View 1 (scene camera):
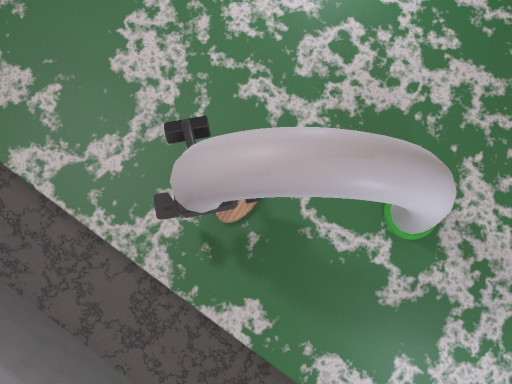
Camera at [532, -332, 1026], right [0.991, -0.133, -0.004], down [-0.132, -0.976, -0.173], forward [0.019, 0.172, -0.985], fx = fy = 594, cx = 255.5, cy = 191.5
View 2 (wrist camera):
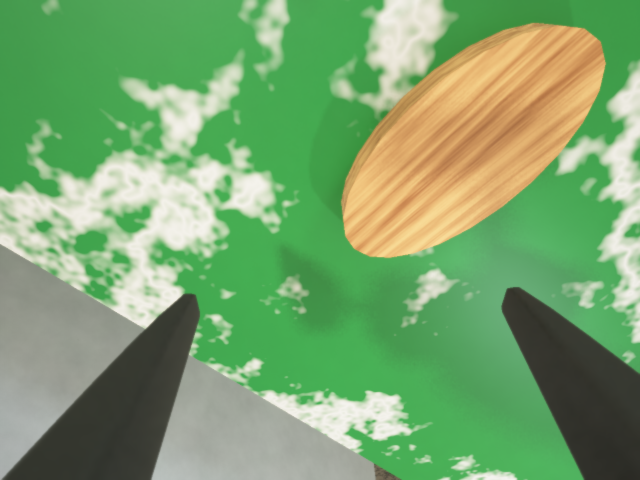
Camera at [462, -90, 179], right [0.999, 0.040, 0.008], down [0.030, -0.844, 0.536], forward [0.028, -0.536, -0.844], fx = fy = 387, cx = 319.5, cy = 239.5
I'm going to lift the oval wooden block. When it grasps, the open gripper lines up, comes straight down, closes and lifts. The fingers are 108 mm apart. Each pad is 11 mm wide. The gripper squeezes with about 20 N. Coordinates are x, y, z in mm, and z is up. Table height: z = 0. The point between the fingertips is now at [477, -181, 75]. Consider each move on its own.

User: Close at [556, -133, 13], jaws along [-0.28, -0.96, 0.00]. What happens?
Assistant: A finger hits the oval wooden block on the way in.

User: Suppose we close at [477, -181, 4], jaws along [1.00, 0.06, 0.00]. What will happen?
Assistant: A finger hits the oval wooden block on the way in.

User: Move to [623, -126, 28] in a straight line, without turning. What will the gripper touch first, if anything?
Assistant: Nothing

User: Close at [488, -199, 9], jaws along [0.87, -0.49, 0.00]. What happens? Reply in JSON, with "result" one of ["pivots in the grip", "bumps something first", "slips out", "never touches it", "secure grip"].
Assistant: {"result": "slips out"}

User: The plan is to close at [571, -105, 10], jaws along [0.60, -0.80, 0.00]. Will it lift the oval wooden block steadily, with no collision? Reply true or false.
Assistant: false

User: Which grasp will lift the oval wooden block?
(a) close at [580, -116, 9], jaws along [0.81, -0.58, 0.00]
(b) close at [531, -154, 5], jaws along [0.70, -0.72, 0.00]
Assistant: (b)

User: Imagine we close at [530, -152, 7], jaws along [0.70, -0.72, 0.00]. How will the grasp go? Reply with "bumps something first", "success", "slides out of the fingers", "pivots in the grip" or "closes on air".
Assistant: success

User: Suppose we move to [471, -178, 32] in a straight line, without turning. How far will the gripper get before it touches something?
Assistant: All the way

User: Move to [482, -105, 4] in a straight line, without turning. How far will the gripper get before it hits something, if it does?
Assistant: About 84 mm

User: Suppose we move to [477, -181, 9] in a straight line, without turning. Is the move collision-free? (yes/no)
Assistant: no

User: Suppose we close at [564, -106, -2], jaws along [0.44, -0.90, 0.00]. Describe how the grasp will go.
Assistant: A finger hits the table on the way in.

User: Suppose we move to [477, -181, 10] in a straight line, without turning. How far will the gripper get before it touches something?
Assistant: About 58 mm

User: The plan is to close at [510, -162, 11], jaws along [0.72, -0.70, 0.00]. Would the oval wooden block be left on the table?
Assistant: No
